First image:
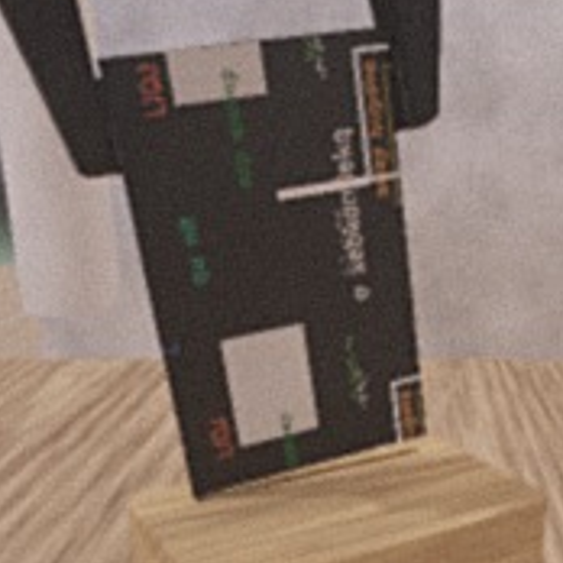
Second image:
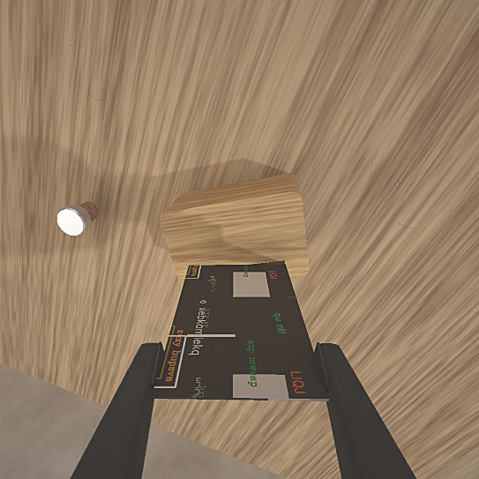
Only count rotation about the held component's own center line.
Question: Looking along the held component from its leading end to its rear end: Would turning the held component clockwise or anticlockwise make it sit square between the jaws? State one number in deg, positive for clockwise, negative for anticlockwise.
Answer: 0.0
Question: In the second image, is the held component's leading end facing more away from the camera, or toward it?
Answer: Away
